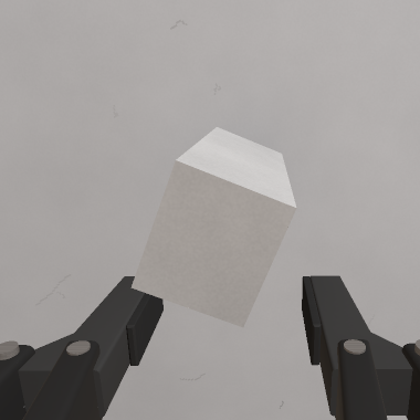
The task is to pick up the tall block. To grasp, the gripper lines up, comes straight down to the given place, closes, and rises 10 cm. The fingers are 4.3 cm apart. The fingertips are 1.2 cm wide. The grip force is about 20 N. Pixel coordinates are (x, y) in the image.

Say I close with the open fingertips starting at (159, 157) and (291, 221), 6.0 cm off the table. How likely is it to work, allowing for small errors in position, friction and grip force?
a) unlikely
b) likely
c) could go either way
b
